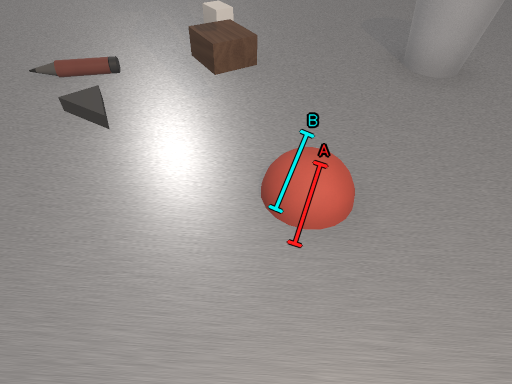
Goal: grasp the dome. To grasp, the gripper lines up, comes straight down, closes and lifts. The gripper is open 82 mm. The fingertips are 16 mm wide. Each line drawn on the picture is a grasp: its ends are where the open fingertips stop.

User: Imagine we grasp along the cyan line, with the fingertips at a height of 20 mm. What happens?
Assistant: It slips out of the fingers as they lift.
